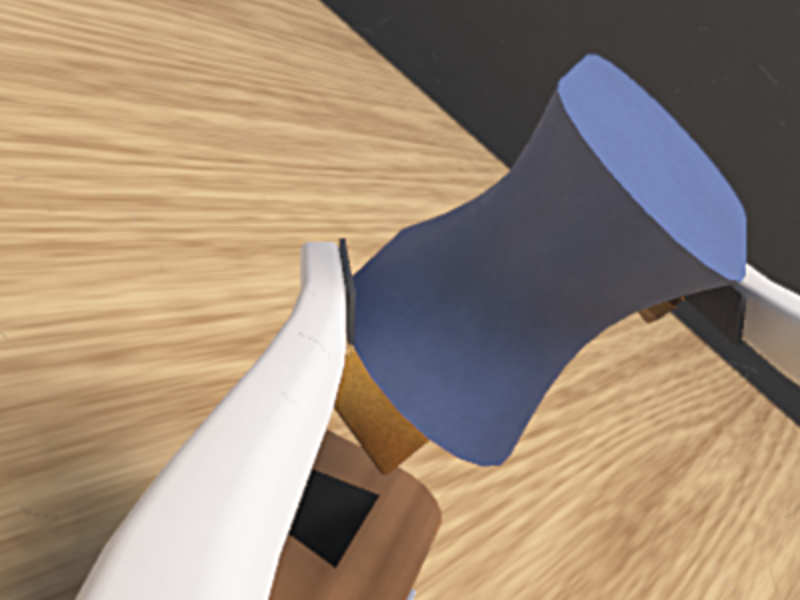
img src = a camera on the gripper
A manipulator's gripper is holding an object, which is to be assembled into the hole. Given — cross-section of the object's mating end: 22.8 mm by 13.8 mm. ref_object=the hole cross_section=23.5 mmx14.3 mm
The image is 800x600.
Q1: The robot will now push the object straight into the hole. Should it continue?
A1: No. Tilt the object's back end 22° left and 8° farther from the camera, pivoting on its tip. Move the object 1.5 mm left and 1.8 mm closer to the camera. Then push it straight in.
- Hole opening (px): (312, 504)
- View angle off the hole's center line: 61°
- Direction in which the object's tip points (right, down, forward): [-0.64, 0.63, 0.44]
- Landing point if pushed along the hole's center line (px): (325, 503)
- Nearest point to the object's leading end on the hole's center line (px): (358, 402)
